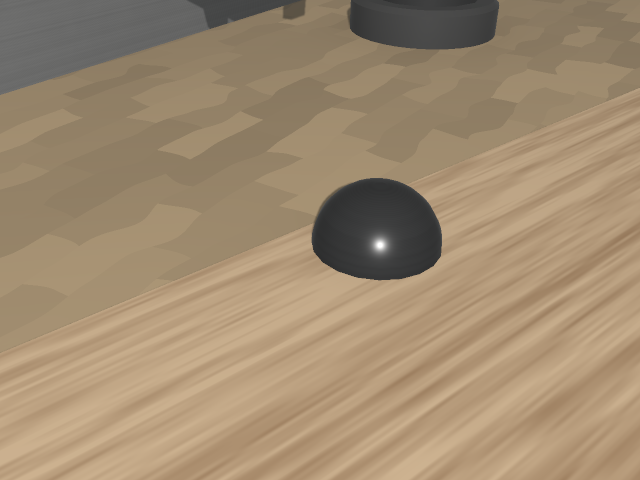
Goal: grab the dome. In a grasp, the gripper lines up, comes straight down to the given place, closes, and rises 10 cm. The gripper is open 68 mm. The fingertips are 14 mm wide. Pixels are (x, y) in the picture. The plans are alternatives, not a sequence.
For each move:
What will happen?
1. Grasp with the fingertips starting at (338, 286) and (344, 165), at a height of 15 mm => It slips out of the fingers as they lift.
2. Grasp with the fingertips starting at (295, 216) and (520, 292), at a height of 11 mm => It slips out as the fingers close.
